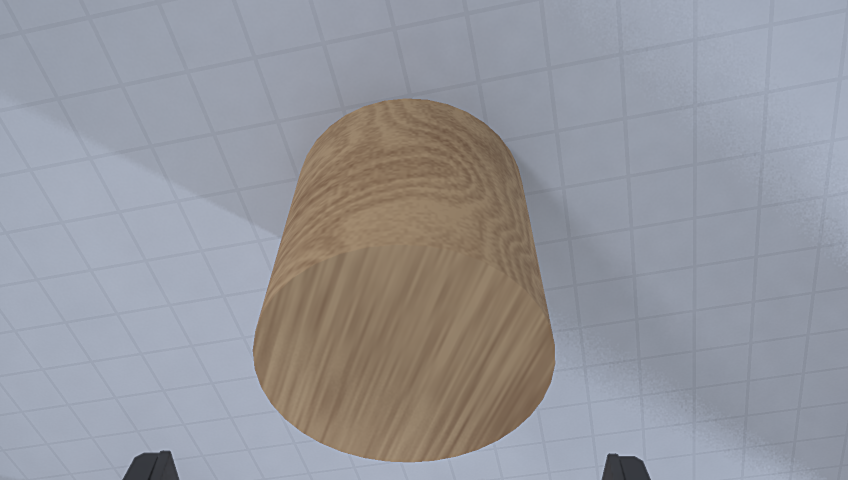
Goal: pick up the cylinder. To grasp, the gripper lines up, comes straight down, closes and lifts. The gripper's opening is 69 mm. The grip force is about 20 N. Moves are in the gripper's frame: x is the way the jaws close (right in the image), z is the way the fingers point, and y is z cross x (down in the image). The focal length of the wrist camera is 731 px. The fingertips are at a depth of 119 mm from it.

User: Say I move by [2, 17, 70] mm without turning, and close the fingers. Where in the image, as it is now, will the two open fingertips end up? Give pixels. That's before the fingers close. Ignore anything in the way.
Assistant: [274, 279] and [546, 281]

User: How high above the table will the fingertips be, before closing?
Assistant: 27 mm

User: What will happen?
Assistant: It's held firmly, and lifts cleanly.

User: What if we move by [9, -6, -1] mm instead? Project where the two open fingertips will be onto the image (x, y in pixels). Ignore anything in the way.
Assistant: [228, 446] and [668, 449]

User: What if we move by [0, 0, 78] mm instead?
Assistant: [265, 206] and [541, 208]
